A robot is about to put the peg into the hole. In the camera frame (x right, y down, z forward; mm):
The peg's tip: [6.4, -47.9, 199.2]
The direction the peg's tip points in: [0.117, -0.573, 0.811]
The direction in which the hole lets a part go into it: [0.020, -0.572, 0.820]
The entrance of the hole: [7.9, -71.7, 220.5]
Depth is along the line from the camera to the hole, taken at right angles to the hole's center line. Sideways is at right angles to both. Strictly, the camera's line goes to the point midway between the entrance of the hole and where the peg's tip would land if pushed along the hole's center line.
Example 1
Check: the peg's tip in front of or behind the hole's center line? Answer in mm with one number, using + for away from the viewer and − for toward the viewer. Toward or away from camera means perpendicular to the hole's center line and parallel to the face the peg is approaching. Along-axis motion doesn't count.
+7.4

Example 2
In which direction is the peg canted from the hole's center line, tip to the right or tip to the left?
Right

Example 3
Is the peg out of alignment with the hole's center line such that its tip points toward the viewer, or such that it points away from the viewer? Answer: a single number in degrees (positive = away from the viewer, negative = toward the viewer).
0

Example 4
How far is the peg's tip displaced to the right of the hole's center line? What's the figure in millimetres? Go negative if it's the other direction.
-1.2
